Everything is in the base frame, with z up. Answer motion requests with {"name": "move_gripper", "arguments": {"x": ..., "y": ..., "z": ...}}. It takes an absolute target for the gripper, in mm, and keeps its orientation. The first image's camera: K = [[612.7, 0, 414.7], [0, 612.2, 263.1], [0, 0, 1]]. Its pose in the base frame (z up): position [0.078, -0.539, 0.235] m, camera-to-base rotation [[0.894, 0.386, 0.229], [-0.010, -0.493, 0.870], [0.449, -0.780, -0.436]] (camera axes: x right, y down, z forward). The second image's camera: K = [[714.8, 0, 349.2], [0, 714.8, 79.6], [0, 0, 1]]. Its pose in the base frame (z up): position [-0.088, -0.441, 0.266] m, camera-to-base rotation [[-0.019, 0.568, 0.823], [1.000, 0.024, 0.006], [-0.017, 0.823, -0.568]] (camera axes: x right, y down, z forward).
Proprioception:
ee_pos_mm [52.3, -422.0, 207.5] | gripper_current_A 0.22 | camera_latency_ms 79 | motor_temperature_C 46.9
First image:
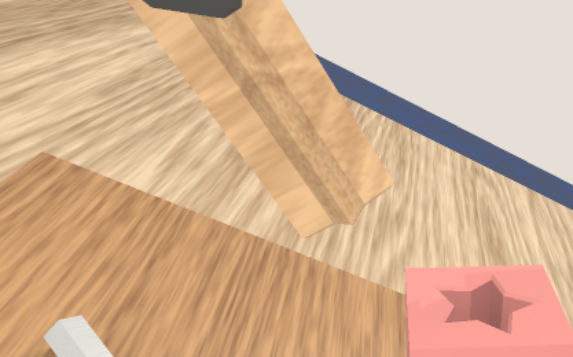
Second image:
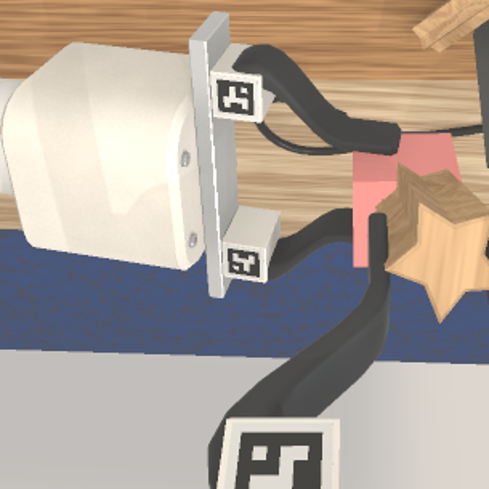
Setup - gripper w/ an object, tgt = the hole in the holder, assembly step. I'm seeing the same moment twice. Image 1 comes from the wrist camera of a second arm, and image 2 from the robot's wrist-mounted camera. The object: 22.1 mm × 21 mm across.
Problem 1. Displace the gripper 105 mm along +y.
{"name": "move_gripper", "arguments": {"x": 52.3, "y": -317.0, "z": 207.5}}
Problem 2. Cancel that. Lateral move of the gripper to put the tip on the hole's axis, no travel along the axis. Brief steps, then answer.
Now at [52.3, -422.0, 207.5]
Move by [26.3, 0.3, 13.5]
x: 52.3 + 26.3 = 78.6
y: -422.0 + 0.3 = -421.7
z: 207.5 + 13.5 = 221.0
=> {"name": "move_gripper", "arguments": {"x": 78.6, "y": -421.7, "z": 221.0}}
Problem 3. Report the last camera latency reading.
79 ms
